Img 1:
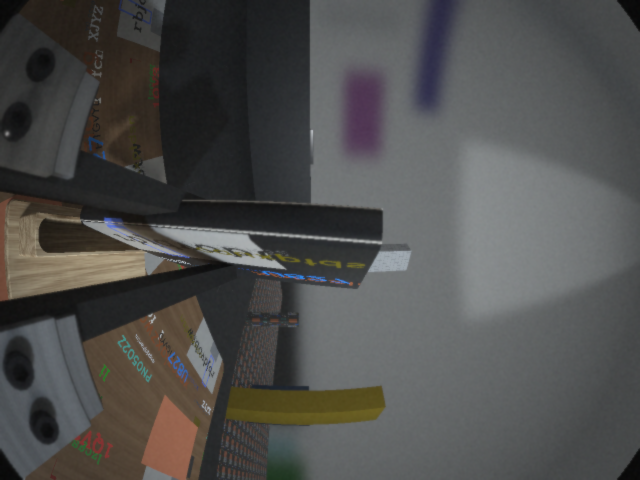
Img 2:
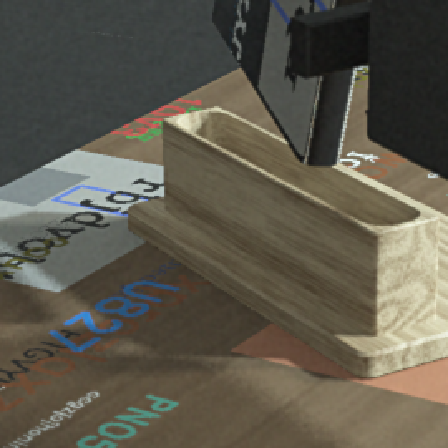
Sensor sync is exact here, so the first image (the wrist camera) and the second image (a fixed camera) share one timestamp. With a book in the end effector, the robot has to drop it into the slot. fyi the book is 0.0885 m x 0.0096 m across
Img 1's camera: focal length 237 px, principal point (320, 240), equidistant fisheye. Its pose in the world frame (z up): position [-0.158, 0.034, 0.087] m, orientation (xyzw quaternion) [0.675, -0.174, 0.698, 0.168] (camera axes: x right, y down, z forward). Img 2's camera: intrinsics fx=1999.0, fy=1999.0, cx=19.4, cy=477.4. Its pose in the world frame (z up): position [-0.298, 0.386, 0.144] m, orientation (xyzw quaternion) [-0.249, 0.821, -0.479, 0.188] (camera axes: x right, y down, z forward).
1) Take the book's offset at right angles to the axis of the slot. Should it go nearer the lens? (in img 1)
Yes
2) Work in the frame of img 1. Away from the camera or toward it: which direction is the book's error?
Away from the camera.
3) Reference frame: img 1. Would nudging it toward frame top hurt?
No
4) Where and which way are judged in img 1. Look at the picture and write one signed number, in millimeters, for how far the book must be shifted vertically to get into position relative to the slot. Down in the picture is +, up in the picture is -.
-3.2 mm
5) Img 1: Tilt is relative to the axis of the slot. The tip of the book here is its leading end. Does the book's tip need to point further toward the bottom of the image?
Yes
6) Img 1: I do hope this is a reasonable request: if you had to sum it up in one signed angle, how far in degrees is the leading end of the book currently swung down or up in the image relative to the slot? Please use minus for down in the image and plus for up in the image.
+5°
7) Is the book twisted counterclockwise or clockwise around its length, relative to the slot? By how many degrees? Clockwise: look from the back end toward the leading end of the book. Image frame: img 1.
clockwise, 16°
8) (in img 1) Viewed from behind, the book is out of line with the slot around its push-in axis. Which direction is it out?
Clockwise
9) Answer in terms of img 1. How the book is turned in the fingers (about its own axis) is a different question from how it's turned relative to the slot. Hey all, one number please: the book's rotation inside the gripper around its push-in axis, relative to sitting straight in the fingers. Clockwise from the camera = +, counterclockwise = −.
17°
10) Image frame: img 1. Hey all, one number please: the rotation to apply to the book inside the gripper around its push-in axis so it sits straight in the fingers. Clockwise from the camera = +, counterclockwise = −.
-17°
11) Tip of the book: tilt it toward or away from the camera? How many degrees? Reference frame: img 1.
Toward, 9°
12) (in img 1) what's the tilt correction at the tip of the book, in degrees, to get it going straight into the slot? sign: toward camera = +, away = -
+9°
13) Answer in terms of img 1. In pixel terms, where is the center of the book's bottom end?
(146, 242)
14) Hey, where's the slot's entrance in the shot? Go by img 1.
(112, 237)
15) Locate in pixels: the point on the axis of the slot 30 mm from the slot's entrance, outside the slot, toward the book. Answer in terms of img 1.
(153, 235)
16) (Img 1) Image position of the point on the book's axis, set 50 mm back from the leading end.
(222, 252)
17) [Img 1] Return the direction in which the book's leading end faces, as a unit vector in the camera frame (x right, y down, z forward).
[-0.99, -0.08, 0.13]
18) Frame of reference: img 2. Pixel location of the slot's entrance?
(289, 164)
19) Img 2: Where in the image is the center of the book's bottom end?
(271, 85)
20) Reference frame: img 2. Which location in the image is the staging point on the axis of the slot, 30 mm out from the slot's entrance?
(288, 38)
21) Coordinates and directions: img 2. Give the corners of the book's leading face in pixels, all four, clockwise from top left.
(209, 16), (245, 17), (342, 166), (300, 165)
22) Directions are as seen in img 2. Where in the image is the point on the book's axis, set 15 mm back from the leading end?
(280, 25)
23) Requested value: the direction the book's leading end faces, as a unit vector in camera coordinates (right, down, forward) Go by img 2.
[-0.08, 0.83, 0.55]
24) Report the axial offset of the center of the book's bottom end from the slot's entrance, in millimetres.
15.2 mm
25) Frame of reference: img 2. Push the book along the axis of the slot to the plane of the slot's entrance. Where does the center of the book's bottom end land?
(271, 147)
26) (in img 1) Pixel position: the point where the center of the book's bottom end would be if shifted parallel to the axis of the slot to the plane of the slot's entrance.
(128, 242)
